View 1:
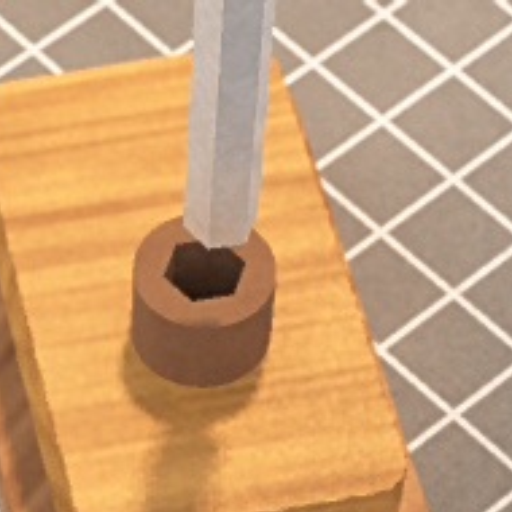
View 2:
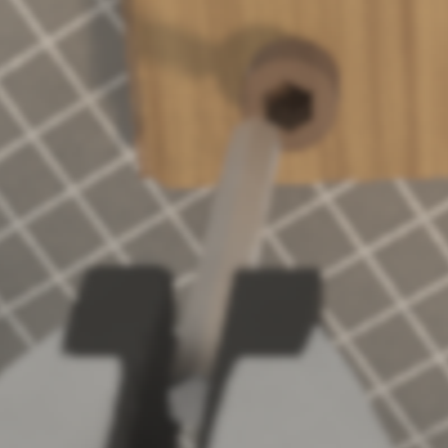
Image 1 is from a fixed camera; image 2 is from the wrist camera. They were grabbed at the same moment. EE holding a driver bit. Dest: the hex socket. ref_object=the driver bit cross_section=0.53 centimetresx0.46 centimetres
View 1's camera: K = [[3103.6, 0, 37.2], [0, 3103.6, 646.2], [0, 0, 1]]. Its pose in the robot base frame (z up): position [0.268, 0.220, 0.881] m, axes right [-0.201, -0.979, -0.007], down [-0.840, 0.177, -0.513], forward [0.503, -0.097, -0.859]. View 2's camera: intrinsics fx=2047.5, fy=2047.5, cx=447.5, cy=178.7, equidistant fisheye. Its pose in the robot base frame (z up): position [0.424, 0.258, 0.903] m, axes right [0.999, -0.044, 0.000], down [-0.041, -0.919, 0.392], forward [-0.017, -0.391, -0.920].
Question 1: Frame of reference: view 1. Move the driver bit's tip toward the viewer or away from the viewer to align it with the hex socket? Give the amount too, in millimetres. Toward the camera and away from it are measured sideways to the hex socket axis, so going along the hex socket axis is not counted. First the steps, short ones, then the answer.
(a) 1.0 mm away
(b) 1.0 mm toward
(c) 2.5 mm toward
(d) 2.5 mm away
View 1: tip at (220, 223), hex socket at (204, 269)
View 2: tip at (256, 139), hex socket at (288, 106)
Let g be the gap along the axis, d the offset away from view 1's camera, and s the offset to the right in view 1
s ≈ 0.9 mm
In view 1 it looks 3.3 mm out along the axis: 0.61 g + 0.79 d = 3.3
In view 2 it looks -2.5 mm across the axis (right is positive): 1.0 d - 0.02 s = -2.5
Solving: g = 8.6 mm, d = -2.5 mm
Final answer: d
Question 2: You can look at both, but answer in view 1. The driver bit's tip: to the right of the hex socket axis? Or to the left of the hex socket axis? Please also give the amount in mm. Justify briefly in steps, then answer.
Tip at (220, 223), hex socket at (204, 269)
Gap along the axis ≈ 8.6 mm
Pushed straight in, it lands at (215, 297)
Its miss has a component of 12.2 px to the right
Scale that way ≈ 13.72 px/mm
Offset = 12.2 / 13.72 = 0.9 mm
Final answer: 0.9 mm right
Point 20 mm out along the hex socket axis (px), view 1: (216, 87)
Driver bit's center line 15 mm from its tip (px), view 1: (229, 81)
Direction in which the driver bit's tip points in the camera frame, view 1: [0.01, 0.51, 0.86]
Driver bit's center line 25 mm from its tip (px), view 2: (233, 241)
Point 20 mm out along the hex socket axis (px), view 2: (273, 180)
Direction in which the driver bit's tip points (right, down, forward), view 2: [0.00, -0.39, 0.92]
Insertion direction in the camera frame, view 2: [0.00, -0.39, 0.92]
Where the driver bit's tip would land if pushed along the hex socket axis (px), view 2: (263, 108)
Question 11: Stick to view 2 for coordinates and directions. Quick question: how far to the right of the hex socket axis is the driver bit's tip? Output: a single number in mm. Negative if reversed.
-2.5
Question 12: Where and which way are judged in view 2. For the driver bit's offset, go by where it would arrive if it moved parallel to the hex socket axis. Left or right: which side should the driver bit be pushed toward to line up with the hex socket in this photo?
right
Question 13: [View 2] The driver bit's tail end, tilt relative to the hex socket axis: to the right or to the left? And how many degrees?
0 degrees
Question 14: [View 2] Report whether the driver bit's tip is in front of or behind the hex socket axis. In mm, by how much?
0.9 mm behind
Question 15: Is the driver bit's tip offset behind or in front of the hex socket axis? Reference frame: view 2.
Behind
